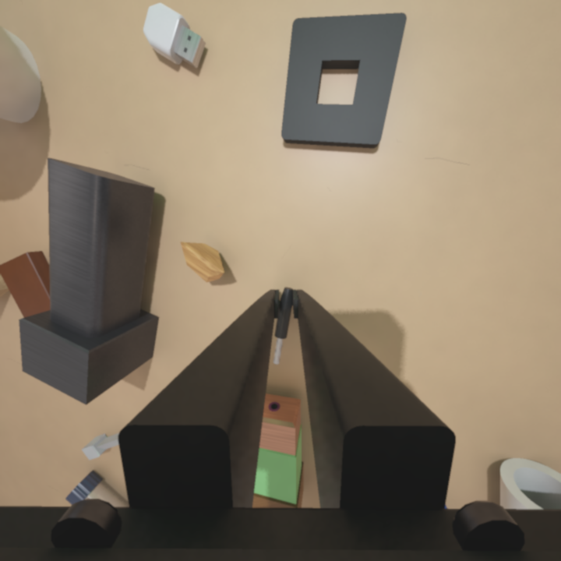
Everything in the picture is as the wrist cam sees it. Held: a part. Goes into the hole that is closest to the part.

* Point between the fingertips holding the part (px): (286, 297)
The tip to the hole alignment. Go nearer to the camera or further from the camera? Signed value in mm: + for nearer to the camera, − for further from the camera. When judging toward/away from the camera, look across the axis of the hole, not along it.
1
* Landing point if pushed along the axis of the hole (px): (277, 405)
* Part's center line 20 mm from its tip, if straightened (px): (275, 333)
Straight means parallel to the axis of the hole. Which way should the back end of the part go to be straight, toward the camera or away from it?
Toward the camera, by 3°.
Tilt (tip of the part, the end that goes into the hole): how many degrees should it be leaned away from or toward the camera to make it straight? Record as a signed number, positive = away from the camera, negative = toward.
3°
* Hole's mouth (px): (274, 406)
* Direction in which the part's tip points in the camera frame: [-0.16, 0.97, 0.17]
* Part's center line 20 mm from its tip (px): (281, 332)
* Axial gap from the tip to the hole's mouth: 31 mm
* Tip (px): (276, 363)
